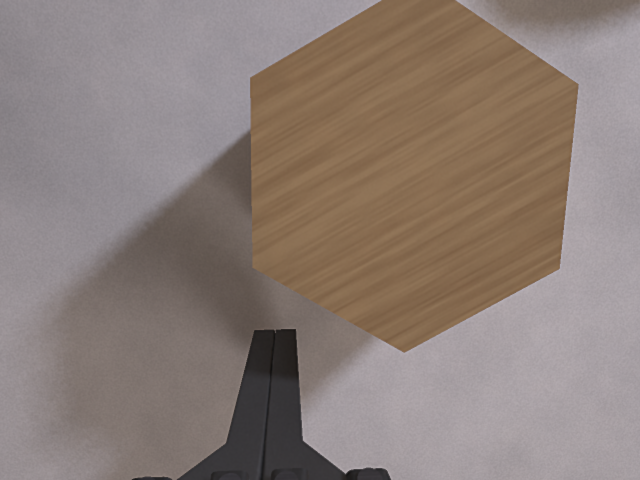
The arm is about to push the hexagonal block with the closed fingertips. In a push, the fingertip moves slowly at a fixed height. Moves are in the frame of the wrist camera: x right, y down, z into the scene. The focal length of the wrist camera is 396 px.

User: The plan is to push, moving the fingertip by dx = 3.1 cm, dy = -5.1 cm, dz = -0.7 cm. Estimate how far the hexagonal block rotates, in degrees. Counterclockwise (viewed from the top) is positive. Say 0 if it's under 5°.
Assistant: 0

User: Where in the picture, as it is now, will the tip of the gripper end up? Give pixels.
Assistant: (386, 178)

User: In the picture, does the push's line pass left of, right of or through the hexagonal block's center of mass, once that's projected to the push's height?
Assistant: Through it

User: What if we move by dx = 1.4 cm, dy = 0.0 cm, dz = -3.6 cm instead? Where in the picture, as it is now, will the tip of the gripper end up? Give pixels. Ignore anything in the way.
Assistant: (327, 407)

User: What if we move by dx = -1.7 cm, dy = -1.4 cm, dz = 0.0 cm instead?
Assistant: (219, 307)
